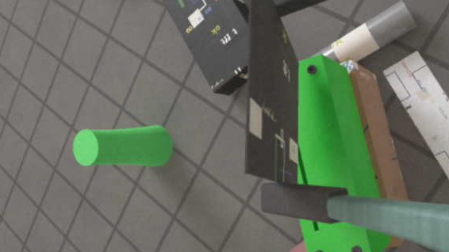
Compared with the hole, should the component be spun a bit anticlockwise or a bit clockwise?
anticlockwise
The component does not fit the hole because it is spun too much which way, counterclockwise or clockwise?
clockwise
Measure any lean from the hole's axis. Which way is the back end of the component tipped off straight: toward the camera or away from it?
The back end is tipped toward the camera.
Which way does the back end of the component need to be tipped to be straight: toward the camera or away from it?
The back end needs to be tipped away from the camera.
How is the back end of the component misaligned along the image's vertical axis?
Tilted up
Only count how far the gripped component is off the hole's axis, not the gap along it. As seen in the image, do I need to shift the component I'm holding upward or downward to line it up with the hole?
downward
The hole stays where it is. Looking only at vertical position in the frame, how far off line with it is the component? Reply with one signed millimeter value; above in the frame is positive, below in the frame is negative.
+20.1 mm
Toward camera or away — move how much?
2.0 mm away from the camera.
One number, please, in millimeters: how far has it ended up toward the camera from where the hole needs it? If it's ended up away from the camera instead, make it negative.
+2.0 mm
